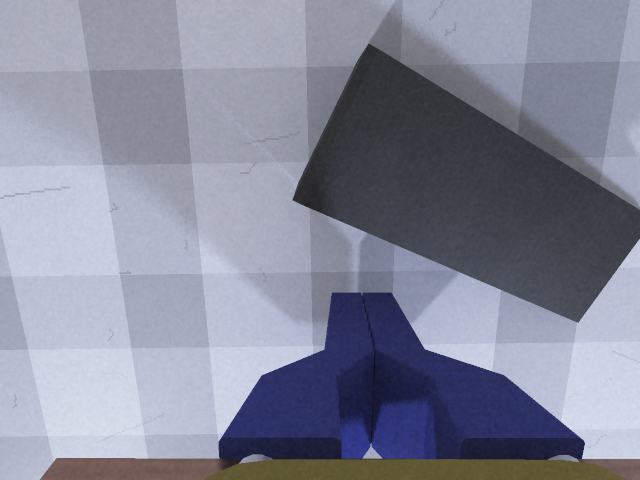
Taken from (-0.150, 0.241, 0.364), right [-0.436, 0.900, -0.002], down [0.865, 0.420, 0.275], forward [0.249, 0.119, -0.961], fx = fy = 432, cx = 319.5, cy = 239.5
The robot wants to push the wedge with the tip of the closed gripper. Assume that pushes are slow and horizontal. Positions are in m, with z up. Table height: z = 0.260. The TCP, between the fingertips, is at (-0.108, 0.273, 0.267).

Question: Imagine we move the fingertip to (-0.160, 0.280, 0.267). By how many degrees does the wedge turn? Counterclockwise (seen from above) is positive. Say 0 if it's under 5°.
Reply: 27
